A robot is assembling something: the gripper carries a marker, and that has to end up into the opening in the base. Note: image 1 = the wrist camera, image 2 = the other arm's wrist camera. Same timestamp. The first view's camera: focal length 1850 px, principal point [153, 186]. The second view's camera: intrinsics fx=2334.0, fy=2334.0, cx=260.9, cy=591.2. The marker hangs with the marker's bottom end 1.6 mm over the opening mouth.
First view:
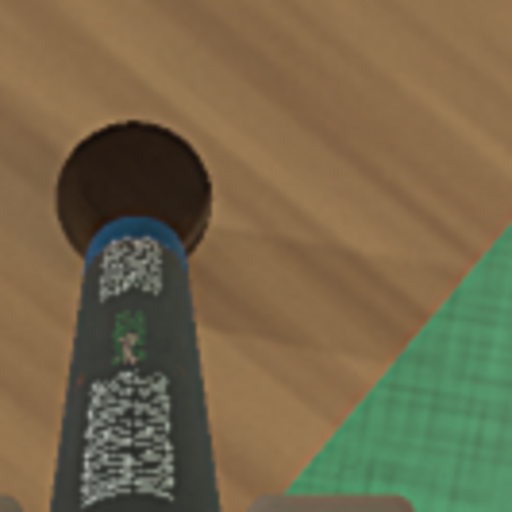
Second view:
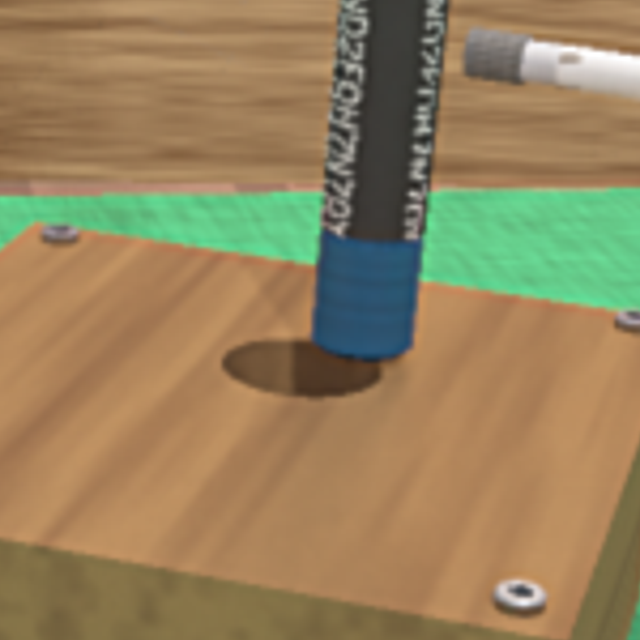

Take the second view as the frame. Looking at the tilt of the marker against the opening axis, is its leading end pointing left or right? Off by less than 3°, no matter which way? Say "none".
none

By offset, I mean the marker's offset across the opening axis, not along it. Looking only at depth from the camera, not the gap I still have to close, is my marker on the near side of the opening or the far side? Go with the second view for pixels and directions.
It's on the far side.

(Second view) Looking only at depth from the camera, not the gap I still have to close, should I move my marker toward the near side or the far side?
Toward the near side.

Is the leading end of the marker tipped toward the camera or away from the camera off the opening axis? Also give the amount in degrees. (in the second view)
toward, 2°

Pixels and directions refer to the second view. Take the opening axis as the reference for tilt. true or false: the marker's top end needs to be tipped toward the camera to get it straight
true

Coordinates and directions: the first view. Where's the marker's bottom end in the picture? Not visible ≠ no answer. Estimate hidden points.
[136, 265]

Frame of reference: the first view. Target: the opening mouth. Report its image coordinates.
[133, 199]

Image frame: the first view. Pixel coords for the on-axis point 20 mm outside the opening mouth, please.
[127, 225]

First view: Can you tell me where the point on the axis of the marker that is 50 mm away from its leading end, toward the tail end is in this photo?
[135, 374]

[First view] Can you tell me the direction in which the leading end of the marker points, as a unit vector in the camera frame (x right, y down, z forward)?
[-0.01, -0.15, 0.99]

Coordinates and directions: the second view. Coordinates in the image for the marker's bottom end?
[361, 347]

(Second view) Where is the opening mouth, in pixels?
[301, 367]

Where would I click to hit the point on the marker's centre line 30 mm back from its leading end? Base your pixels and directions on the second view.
[385, 92]

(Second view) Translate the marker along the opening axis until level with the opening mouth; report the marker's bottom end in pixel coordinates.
[359, 360]

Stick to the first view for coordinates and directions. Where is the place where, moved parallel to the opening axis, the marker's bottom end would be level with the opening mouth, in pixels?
[136, 263]
